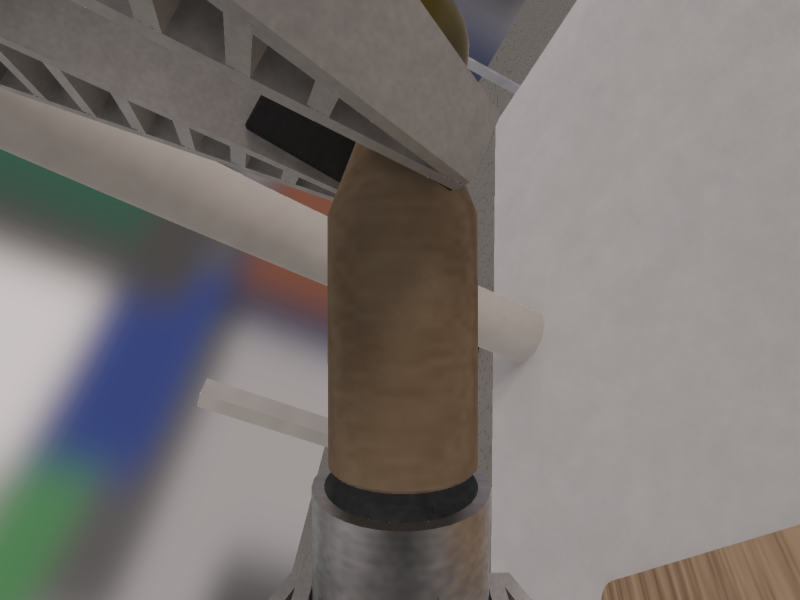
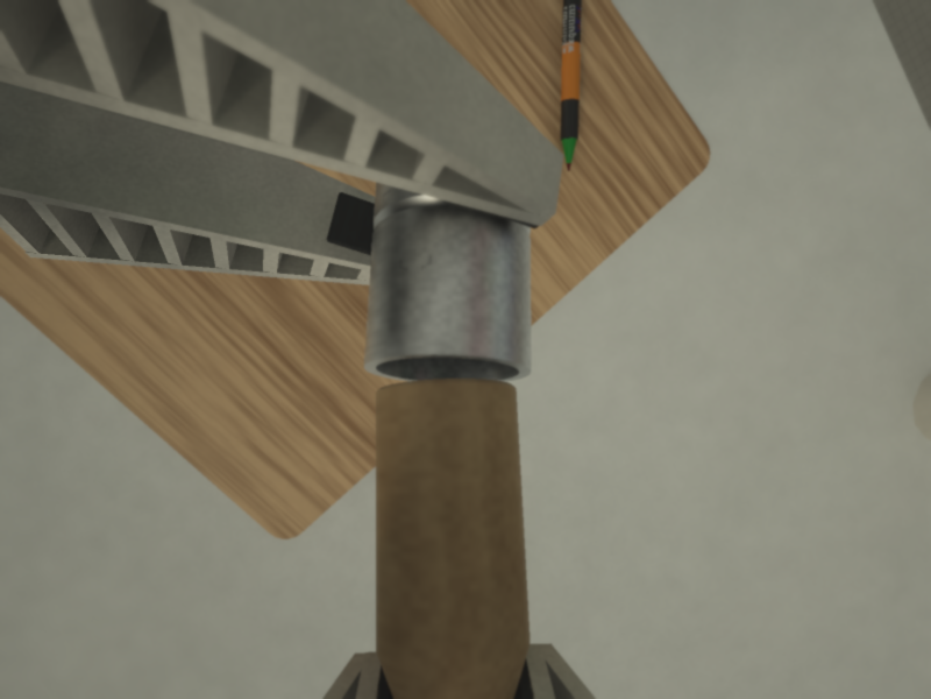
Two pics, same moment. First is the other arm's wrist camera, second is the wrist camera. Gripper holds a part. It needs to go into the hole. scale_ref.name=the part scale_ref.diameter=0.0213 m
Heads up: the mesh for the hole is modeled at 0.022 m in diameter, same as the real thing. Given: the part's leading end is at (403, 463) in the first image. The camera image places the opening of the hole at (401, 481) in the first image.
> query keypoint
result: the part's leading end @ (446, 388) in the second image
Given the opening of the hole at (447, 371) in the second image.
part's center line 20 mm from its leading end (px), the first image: (402, 325)
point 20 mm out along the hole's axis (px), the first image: (402, 344)
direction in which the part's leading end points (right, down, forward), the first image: [0.00, 1.00, 0.00]
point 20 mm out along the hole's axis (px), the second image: (443, 507)
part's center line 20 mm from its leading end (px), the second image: (450, 525)
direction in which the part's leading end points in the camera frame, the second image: [-0.04, -0.98, 0.20]
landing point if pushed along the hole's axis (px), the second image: (446, 371)
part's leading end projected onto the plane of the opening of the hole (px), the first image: (402, 481)
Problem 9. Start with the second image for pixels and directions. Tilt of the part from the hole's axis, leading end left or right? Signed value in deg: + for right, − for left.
-3
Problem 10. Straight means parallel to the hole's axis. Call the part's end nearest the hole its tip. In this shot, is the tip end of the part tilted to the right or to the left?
It's tilted to the left.
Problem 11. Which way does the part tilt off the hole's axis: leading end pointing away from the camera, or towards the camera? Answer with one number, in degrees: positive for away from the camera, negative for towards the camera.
-1
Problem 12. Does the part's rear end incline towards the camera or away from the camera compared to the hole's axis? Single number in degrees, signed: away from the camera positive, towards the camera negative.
1
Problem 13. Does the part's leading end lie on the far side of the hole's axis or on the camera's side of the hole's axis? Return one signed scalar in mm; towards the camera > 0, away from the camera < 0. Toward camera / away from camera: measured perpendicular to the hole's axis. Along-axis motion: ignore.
0
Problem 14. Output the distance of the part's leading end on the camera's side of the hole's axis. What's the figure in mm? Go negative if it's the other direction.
0
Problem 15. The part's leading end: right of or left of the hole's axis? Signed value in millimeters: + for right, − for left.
0
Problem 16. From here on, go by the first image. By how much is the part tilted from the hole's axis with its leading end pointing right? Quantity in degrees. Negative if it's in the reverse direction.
1
